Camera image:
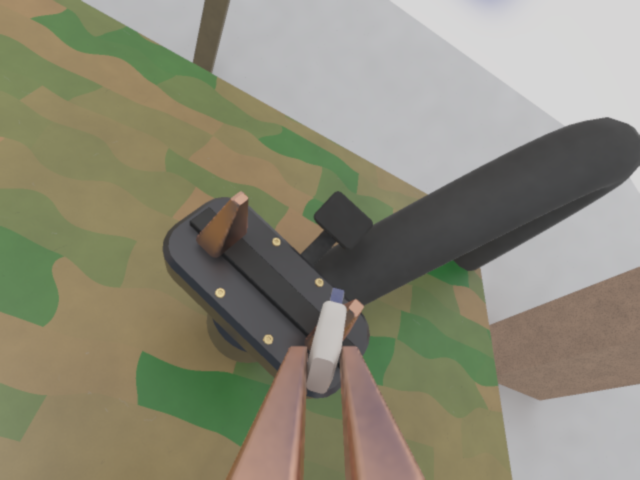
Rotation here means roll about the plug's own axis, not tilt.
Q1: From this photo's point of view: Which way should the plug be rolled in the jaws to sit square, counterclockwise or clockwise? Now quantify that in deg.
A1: counterclockwise, 12°
